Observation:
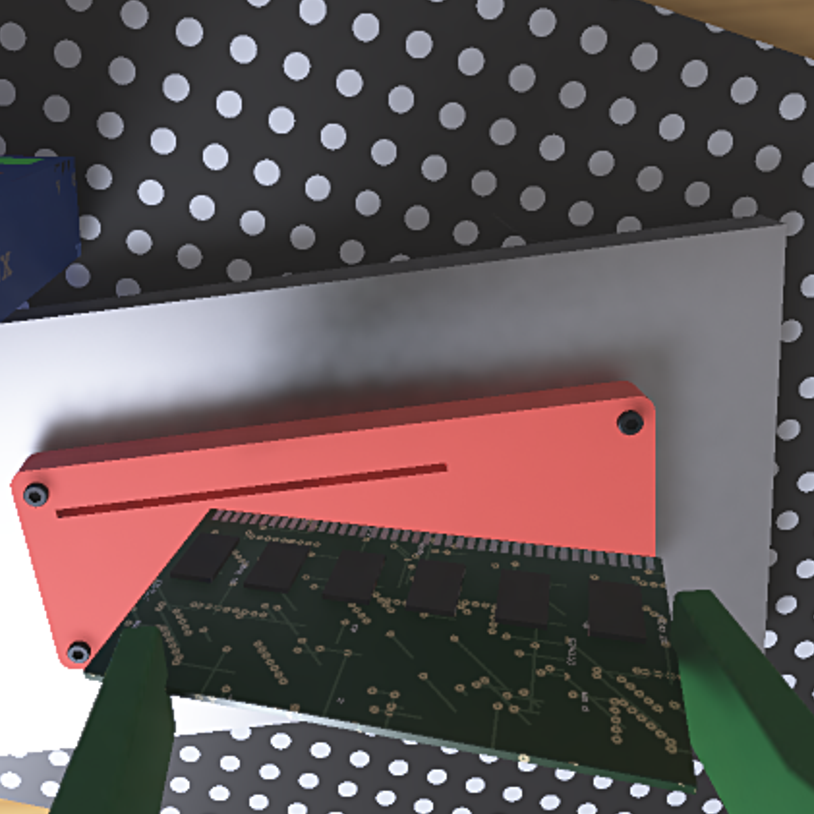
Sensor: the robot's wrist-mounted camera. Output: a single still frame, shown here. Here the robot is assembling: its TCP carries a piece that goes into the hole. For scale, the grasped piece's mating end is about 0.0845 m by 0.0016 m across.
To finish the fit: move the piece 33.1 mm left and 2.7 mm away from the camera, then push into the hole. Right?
No. Tilt the piece's back end 18° right, pivoting on its leading end. Twist it 3° counterclockwise, as seen from its back end. Then make that move, and guide it straight in.
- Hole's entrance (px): (250,490)
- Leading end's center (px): (417,533)
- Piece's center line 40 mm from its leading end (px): (365,692)
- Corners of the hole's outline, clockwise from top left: (62,509), (439,463), (440,472), (64,517)
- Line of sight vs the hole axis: 30°
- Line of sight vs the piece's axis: 35°
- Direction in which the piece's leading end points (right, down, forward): [0.29, -0.32, 0.90]
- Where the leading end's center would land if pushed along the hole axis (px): (404,474)
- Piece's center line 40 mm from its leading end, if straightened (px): (453,696)
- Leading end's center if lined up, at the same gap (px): (241,552)
